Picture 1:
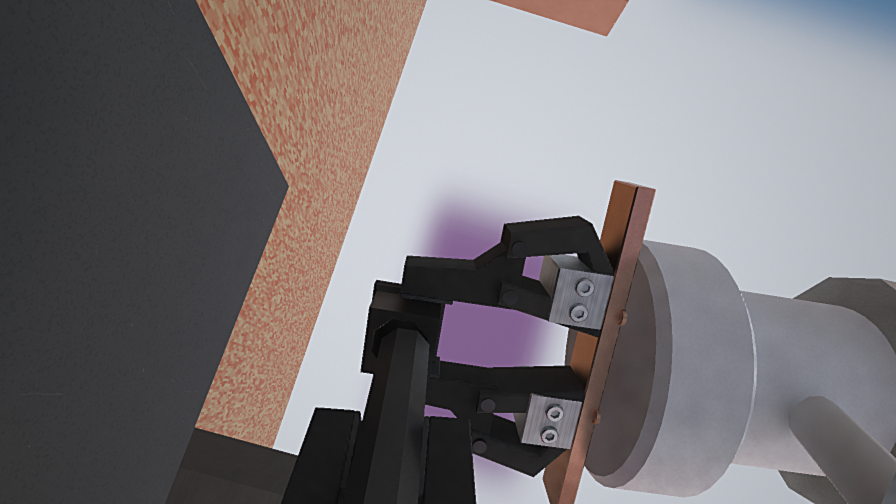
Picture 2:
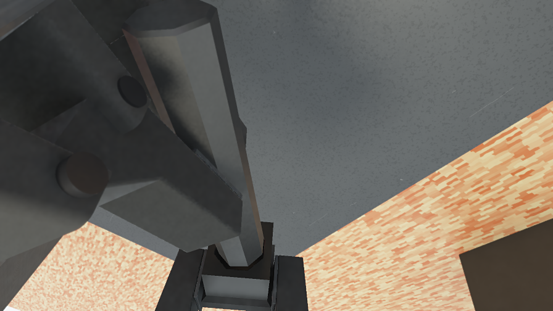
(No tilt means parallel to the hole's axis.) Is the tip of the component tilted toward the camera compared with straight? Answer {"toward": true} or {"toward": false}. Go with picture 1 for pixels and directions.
{"toward": true}

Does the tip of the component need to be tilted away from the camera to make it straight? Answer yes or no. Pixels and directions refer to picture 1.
yes

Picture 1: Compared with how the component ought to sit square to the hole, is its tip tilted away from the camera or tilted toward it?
Toward it

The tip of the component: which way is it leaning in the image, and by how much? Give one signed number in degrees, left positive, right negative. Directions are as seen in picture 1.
2.5°

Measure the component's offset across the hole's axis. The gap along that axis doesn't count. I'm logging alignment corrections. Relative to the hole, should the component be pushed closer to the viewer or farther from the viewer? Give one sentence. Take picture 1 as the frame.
It should be pushed farther from the viewer.

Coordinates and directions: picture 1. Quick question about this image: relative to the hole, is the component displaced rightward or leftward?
It's displaced rightward.

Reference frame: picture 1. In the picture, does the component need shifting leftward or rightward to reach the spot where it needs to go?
It needs shifting leftward.

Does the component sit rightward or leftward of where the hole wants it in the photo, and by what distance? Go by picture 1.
Rightward, 1.7 mm
